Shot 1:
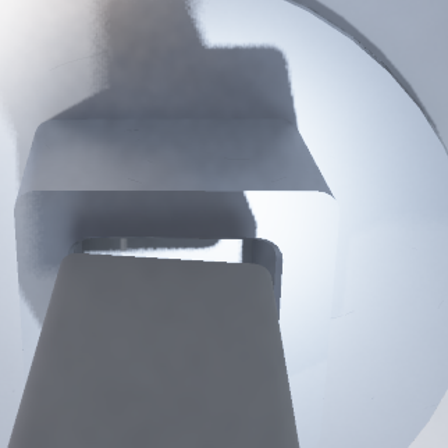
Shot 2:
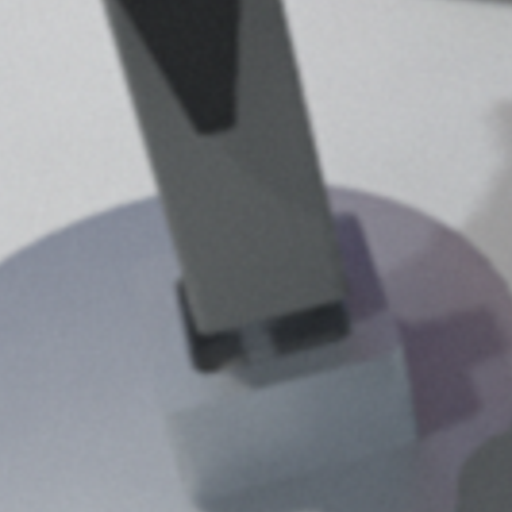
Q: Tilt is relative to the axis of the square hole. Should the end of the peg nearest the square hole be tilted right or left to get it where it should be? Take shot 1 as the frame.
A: left
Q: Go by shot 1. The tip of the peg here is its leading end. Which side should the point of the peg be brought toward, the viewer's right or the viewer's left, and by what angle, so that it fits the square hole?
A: The viewer's left, 5.0°
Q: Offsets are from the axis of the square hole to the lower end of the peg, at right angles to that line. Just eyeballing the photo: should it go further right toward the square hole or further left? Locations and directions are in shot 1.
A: It should go further right.
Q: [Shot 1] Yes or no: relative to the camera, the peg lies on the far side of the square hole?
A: No
